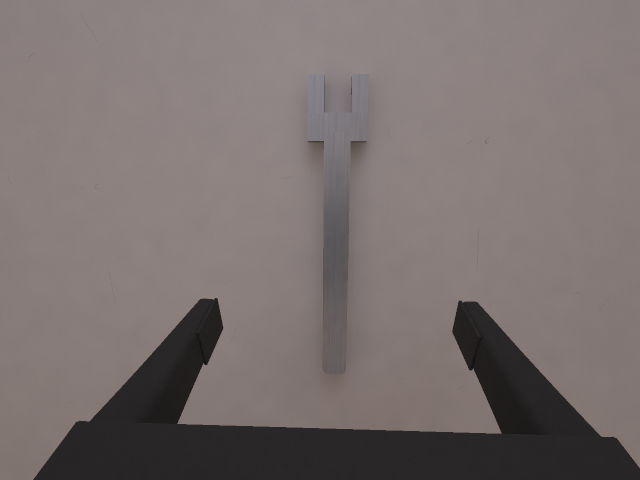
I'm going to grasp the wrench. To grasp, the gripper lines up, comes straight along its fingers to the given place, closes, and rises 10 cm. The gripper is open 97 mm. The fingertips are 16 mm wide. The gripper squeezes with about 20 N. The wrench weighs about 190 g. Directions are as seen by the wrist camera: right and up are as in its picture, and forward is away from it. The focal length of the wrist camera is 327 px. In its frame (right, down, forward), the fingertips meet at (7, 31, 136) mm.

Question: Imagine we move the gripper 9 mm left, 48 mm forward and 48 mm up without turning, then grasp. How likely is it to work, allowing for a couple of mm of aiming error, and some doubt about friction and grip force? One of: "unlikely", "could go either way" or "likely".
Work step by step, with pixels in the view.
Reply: Open fingertips: (230, 209) and (402, 209)
Their height above the table: 8 mm
Way in: clear.
The fingers overlap it by 3 mm from their tips.
Width at the pads: 14 mm
Once gripped, the pads press on it about 5° from head-on.
Weight: about 190 g
Center of mass: (336, 223)
The pads can hold that.
Answer: likely
